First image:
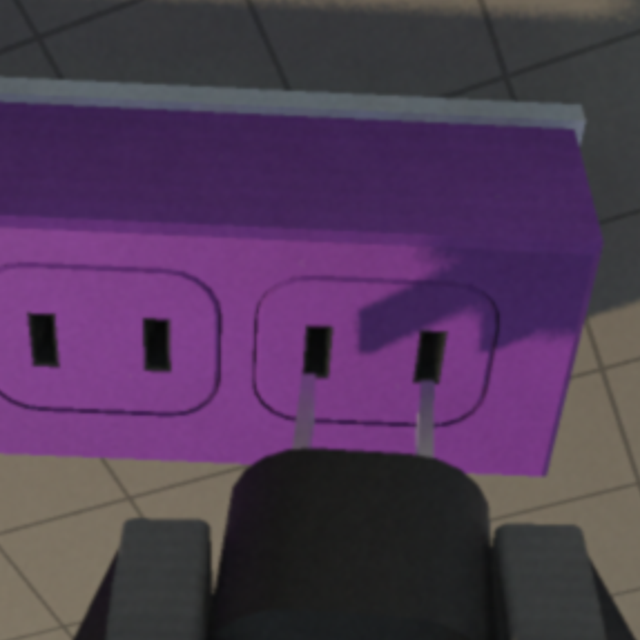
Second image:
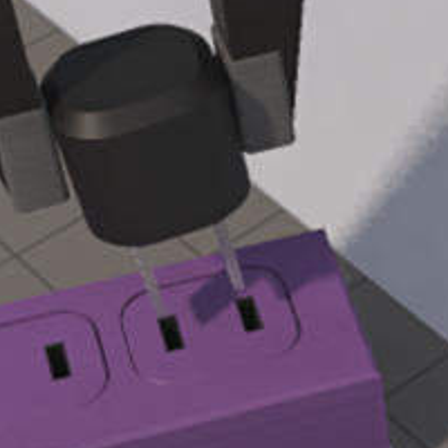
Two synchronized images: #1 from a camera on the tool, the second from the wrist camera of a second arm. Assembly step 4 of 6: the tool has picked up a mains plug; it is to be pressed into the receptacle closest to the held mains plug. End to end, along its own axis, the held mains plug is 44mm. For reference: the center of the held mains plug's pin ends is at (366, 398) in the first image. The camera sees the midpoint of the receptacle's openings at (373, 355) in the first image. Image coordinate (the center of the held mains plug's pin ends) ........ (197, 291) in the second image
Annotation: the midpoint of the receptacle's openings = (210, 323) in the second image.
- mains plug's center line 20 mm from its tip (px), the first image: (358, 525)
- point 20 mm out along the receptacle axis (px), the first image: (379, 481)
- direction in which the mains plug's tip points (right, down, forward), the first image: [0.08, -0.63, 0.77]
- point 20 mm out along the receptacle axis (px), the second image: (191, 233)
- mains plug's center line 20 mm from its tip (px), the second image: (166, 196)
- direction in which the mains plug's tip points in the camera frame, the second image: [0.08, 0.66, 0.75]
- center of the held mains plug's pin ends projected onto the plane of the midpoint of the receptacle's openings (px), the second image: (204, 324)
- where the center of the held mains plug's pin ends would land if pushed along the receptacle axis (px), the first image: (365, 353)
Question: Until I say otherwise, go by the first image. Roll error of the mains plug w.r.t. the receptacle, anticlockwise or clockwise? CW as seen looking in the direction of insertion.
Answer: anticlockwise
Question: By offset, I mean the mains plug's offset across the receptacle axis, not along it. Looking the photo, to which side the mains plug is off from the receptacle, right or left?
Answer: Left
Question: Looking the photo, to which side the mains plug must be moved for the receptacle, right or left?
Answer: Right
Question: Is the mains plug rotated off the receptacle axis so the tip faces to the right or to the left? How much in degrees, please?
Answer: 4° right
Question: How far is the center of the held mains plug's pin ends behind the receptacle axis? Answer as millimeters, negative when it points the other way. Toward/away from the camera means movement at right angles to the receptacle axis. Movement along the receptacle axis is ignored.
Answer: 0
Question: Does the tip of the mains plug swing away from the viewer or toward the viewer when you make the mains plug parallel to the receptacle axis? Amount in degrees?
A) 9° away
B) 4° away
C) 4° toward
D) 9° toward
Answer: C
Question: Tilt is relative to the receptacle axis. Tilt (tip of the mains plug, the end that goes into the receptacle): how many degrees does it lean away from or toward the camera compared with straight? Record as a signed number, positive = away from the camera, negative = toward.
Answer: 4°
